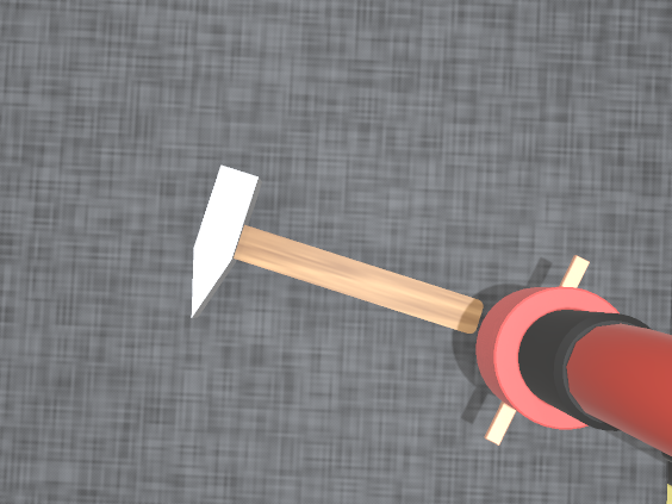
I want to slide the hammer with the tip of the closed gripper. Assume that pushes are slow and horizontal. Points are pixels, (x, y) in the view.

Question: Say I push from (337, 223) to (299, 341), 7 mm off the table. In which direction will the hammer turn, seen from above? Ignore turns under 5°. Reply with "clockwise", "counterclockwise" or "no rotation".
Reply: clockwise
